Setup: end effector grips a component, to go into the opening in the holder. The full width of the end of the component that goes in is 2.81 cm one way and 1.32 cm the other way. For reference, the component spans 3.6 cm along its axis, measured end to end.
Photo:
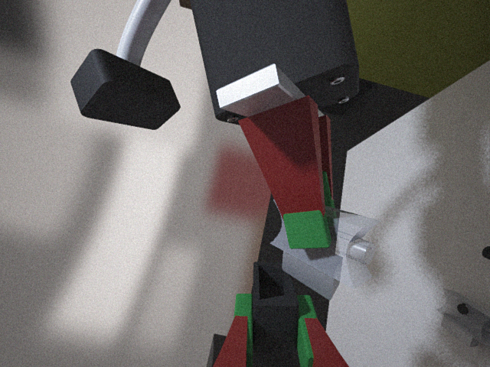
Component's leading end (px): [312, 279]
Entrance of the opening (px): [272, 279]
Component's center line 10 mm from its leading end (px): [314, 260]
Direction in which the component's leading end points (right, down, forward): [-0.04, 0.99, 0.16]
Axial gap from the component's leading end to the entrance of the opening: 0.6 mm
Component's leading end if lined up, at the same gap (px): [272, 278]
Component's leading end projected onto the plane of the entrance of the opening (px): [312, 280]
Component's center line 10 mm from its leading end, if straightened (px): [313, 260]
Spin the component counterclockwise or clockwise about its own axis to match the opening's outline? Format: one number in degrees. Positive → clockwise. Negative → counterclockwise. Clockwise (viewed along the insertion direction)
+39
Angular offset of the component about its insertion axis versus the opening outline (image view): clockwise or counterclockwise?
counterclockwise
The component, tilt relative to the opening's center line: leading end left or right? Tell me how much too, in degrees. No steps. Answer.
2 deg left
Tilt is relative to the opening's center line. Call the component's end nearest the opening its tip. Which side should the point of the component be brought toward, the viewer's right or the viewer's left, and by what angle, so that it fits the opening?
The viewer's right, 2°
